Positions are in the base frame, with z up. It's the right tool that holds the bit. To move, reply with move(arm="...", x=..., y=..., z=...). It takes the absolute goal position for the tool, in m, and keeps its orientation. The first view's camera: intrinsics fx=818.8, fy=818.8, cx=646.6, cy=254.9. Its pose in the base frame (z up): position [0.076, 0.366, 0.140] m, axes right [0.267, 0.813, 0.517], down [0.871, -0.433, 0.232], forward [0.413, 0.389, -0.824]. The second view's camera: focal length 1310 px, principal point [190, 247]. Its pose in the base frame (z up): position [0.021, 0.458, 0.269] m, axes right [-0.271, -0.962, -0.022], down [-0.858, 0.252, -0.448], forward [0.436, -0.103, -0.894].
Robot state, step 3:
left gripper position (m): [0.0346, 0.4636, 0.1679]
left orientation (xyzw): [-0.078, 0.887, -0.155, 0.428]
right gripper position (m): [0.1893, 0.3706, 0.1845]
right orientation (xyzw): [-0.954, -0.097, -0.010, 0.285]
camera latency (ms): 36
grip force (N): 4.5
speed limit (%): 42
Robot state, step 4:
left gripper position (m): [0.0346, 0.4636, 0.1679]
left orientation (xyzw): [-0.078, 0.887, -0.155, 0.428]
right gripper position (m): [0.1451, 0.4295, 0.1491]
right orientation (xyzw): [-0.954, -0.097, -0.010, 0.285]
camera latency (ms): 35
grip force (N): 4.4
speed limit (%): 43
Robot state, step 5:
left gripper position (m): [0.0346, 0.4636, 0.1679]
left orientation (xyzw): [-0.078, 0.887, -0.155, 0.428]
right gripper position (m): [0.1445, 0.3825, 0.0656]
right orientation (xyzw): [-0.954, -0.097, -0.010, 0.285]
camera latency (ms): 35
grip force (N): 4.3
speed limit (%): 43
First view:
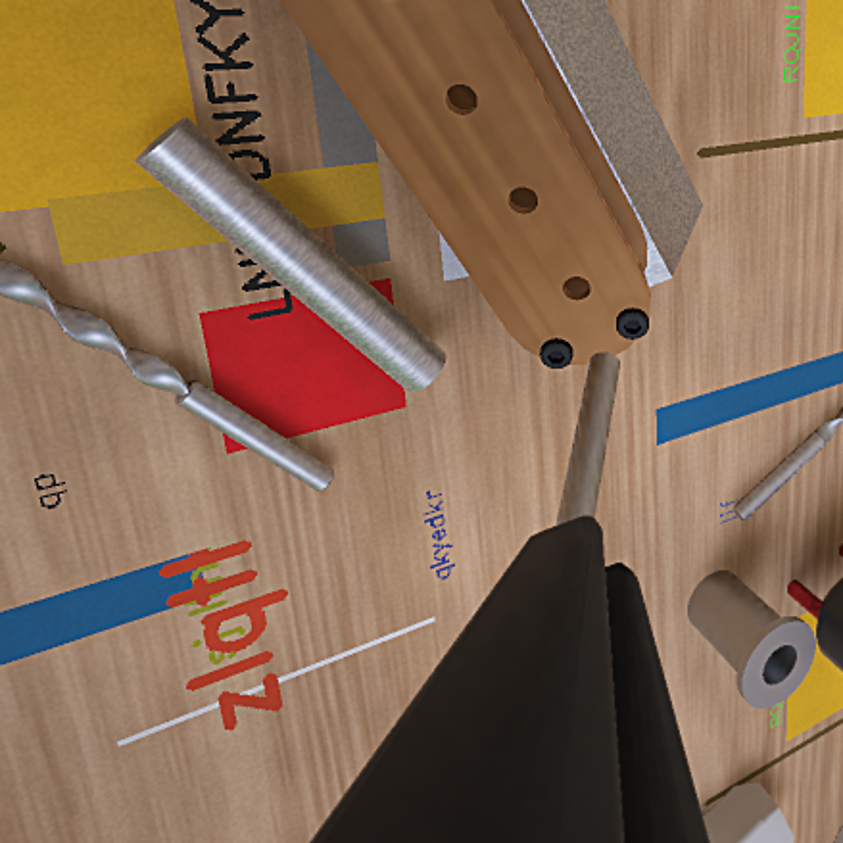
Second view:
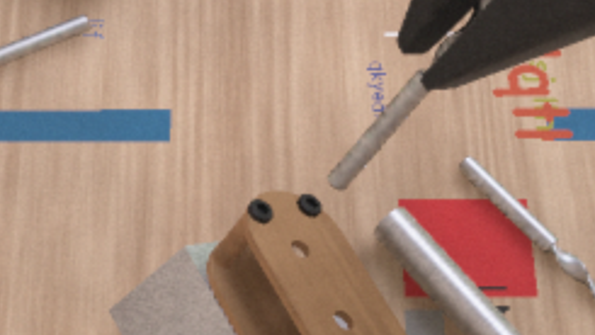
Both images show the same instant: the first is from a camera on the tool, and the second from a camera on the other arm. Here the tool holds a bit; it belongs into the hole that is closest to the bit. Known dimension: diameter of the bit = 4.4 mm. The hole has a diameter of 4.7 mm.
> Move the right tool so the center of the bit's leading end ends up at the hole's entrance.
move(arm="right", x=0.1422, y=0.3891, z=0.0453)

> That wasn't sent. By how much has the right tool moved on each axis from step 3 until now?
[-0.0448, 0.0119, -0.1189]
